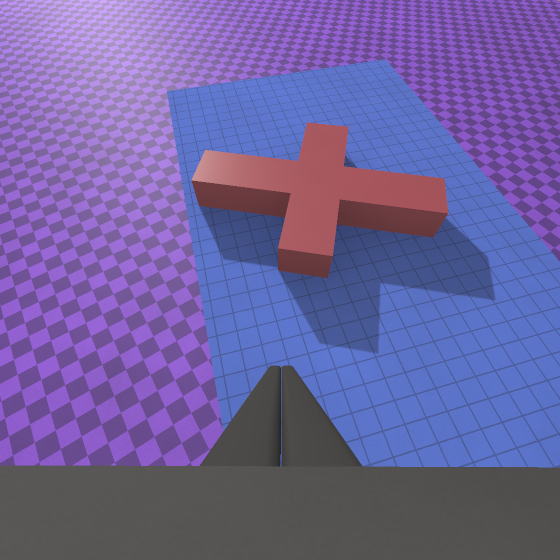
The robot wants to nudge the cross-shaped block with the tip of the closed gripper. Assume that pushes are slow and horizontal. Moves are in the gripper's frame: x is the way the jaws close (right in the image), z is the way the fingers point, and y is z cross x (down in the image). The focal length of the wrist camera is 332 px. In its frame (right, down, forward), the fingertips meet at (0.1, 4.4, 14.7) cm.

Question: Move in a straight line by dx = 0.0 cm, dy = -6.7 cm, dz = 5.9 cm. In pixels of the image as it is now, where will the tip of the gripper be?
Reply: (281, 224)

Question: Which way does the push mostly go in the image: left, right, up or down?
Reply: up

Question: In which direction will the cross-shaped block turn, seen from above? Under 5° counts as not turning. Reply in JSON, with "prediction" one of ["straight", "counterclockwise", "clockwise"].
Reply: {"prediction": "clockwise"}

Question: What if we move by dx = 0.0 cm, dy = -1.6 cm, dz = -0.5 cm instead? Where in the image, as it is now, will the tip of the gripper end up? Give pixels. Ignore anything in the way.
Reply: (281, 347)

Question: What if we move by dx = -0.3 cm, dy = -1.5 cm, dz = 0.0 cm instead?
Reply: (273, 346)

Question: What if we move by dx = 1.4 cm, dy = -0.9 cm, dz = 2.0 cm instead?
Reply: (309, 342)

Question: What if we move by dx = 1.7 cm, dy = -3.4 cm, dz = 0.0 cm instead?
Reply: (320, 304)

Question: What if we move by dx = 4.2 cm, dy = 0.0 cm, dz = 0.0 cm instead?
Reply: (376, 379)
